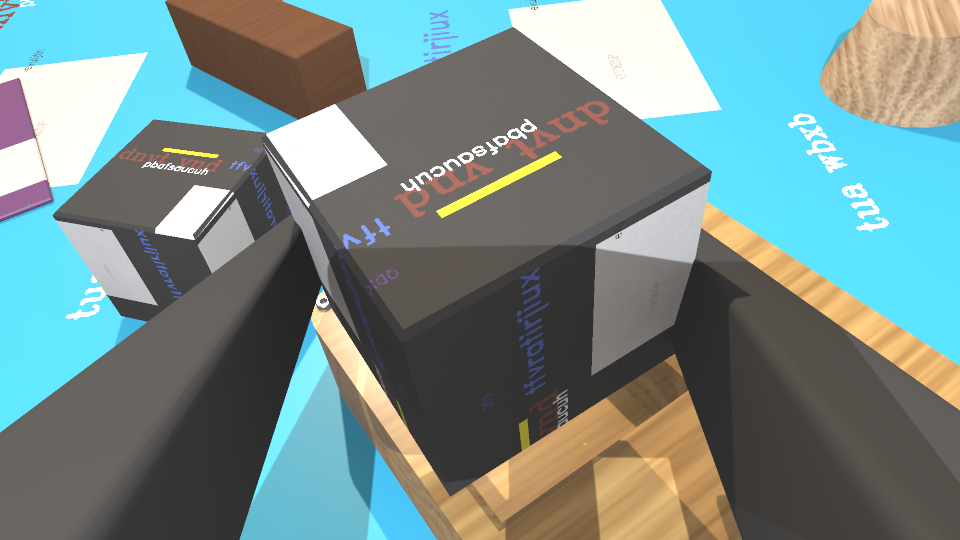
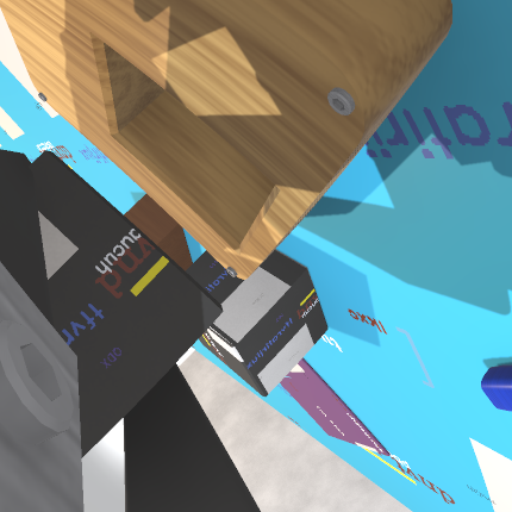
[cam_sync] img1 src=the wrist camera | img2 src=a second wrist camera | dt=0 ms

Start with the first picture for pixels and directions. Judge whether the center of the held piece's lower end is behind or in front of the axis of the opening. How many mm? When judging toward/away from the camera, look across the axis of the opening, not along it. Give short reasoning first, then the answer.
The first picture: leading end at (494, 331), opening at (527, 365)
The second picture: leading end at (131, 252), opening at (176, 155)
Let g be the gap along the axis, d the offset away from the first picture's camera, and s the offset to the right in the first picture
s ≈ -6.2 mm
In the first picture it looks 6.8 mm out along the axis: 0.6 g + 0.8 d + 0.02 s = 6.8
In the second picture it looks 23.4 mm out along the axis: 0.95 g + 0.3 d - 0.09 s = 23.4
Solving: g = 27.9 mm, d = -12.3 mm
Answer: in front, 12.3 mm

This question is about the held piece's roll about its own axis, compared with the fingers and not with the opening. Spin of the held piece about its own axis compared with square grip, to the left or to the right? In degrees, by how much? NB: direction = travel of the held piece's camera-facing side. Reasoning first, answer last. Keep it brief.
Across its leading end, its midline runs from (389, 391) to (590, 276)
Square in the fingers, that would run from (377, 338) to (615, 324)
So it's rolled about 32° to the right
Answer: right, 32°

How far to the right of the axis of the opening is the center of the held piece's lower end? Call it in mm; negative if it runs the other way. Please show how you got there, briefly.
Leading end at (494, 331), opening at (527, 365)
Gap along the axis ≈ 28.0 mm
Pushed straight in, it lands at (504, 412)
Its miss has a component of 27.4 px to the left
Scale that way ≈ 4.43 px/mm
Offset = 27.4 / 4.43 = 6.2 mm
Answer: -6.2

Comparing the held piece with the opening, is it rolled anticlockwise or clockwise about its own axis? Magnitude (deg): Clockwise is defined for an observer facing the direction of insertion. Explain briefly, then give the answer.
Across its leading end, its midline runs from (389, 391) to (590, 276)
Matched to the opening, that would run from (392, 396) to (587, 273)
So it's rolled about 3° clockwise
Answer: clockwise, 3°

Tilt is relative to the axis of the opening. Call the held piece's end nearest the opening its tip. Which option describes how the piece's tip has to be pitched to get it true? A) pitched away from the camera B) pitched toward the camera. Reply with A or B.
B

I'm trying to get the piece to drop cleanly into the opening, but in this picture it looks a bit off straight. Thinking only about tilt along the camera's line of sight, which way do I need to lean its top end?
Away from the camera
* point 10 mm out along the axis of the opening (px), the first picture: (525, 338)
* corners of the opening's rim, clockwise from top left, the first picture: (374, 350), (546, 252), (694, 381), (501, 518)
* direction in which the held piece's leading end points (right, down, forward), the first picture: [0.10, 0.65, 0.75]
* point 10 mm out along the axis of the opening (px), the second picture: (150, 180)
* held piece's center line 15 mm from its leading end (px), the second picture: (87, 298)
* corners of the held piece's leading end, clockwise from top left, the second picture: (52, 151), (221, 305), (189, 329), (70, 218)
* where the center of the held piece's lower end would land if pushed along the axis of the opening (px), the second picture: (211, 174)
